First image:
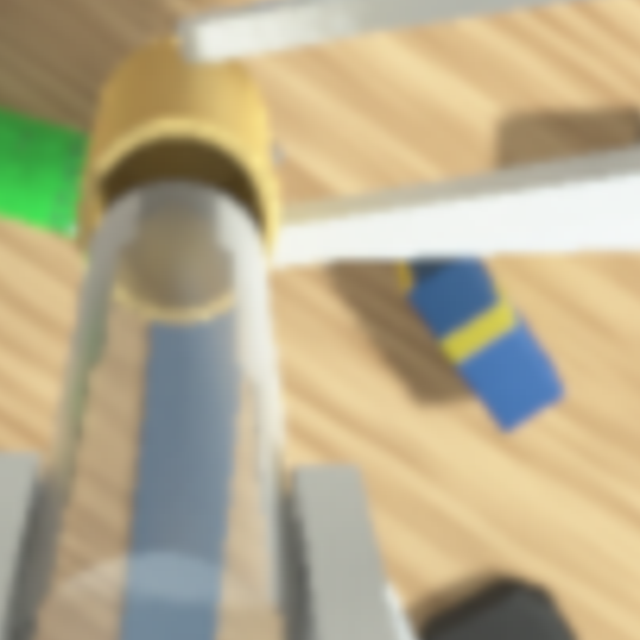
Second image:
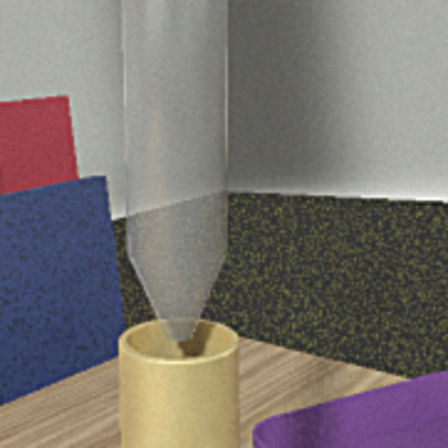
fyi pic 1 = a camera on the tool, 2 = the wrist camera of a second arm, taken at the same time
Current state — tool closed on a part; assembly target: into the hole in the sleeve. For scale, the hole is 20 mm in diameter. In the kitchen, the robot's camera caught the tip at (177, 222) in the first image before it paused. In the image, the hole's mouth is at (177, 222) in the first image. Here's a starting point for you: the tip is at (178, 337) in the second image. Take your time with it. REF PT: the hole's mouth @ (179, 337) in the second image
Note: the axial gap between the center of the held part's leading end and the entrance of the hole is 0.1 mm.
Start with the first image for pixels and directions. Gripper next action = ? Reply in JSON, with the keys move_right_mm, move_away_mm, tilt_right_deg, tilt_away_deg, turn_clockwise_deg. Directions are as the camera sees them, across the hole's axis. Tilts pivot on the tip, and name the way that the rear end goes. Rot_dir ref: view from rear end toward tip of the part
{"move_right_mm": 0.0, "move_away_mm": 0.0, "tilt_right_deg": 0, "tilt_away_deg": 0, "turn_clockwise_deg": 0}
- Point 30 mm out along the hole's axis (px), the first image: (173, 316)
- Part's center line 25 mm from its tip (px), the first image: (174, 299)
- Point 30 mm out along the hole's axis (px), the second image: (176, 183)
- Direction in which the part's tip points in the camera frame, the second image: [0.01, 0.99, 0.13]
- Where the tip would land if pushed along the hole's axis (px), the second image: (179, 337)
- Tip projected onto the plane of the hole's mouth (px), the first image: (177, 222)
